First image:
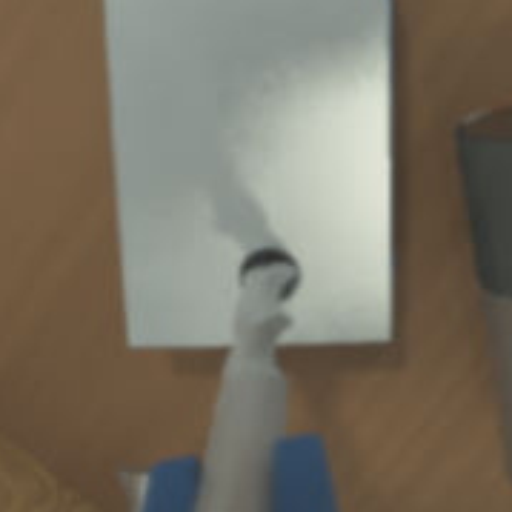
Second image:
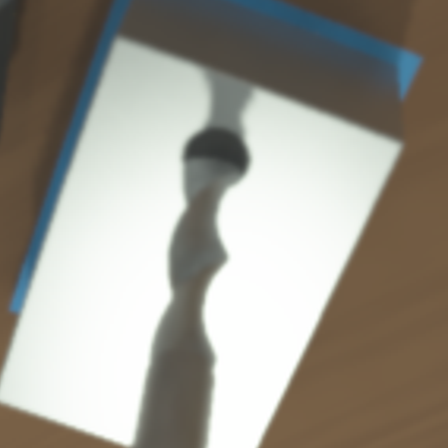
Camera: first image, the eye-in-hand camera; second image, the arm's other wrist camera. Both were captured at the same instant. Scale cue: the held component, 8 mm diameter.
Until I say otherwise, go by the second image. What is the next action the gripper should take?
Tilt the held component's tail end 4 degrees to the near side, pivoting on its leading end. Shift the held component 1 mm to the near side. Then push it straight in.
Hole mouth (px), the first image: (269, 276)
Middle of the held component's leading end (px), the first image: (269, 275)
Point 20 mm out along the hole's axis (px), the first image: (268, 334)
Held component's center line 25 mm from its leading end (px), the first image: (261, 339)
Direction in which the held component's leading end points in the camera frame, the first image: [0.07, -0.09, 0.99]
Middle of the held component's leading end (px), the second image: (212, 170)
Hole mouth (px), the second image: (216, 159)
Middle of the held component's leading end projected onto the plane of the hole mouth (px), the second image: (213, 164)
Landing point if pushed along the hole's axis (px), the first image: (269, 271)
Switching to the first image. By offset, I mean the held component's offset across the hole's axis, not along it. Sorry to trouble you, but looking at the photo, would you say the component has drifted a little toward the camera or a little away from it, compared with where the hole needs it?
toward
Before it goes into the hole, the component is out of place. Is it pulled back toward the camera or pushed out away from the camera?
Pulled back
